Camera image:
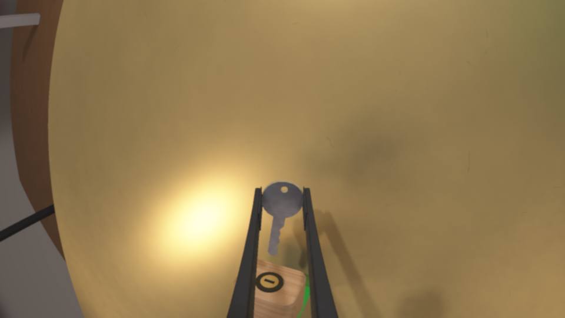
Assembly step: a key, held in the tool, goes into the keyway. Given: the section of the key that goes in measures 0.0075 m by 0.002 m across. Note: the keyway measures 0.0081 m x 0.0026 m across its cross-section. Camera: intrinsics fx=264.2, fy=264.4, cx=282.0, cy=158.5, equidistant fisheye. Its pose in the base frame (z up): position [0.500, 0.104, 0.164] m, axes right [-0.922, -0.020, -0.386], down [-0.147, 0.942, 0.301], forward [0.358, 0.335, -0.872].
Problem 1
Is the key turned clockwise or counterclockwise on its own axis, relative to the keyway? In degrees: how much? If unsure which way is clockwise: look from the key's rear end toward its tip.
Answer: Unclear from this view: probably between 9° counterclockwise and 43° counterclockwise. A closer look or another angle would help.

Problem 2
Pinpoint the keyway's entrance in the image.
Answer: (269, 281)

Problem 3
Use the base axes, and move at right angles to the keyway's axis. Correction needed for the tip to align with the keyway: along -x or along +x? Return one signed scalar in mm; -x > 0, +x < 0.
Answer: -3

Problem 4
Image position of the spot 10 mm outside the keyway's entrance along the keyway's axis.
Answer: (269, 271)

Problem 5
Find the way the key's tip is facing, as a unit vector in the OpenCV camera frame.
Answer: [-0.15, 0.93, 0.34]

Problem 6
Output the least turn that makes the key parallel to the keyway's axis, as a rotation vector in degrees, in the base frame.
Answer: [-2, 0, 7]

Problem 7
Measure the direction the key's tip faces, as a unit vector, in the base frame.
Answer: [0.13, 0.99, 0.04]

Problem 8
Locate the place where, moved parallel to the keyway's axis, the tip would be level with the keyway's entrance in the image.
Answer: (272, 282)

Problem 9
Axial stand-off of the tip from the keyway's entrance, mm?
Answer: 27 mm

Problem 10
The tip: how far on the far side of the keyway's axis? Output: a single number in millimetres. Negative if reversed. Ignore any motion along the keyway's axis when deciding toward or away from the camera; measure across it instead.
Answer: -1

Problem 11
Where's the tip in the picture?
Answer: (272, 254)

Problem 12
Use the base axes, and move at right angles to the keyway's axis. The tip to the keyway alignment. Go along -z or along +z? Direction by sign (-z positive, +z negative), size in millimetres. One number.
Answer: 0

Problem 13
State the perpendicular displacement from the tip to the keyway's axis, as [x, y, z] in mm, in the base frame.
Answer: [2.5, 0.0, 0.3]

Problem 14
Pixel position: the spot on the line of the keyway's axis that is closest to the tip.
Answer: (269, 253)

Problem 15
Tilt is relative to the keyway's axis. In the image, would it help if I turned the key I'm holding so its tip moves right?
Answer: Yes

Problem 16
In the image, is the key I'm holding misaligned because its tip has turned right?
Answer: No

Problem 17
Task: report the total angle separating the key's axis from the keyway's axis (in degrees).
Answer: 8°
